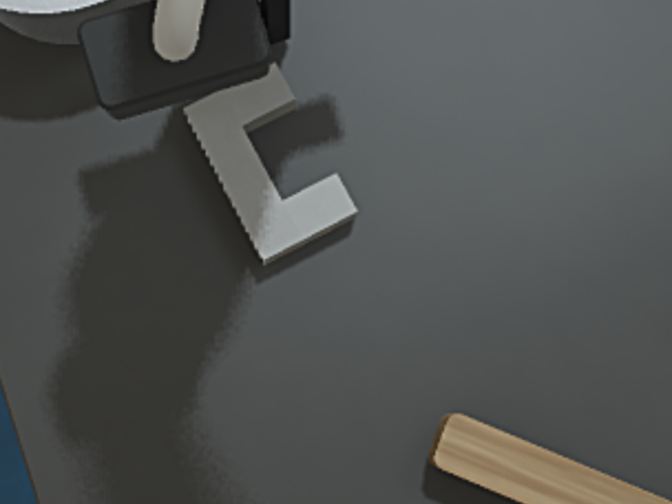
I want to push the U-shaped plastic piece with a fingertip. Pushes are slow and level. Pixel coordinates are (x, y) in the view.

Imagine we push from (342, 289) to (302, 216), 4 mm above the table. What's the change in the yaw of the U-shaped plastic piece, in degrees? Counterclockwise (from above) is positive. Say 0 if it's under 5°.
0
